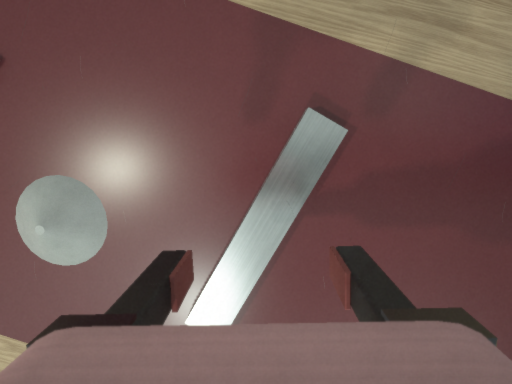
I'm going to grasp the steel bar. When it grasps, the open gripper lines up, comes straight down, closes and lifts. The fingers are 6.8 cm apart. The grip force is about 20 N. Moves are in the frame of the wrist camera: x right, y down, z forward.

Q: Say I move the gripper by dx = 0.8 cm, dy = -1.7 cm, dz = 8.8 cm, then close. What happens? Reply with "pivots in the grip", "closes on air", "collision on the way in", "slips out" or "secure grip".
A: closes on air

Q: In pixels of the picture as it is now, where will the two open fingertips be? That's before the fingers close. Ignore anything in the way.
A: (226, 217) and (313, 214)

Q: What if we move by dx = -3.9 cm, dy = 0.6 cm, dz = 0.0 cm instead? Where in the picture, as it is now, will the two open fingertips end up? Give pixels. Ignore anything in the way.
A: (116, 276) and (251, 273)

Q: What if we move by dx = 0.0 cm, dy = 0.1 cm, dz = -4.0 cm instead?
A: (172, 292) and (354, 288)
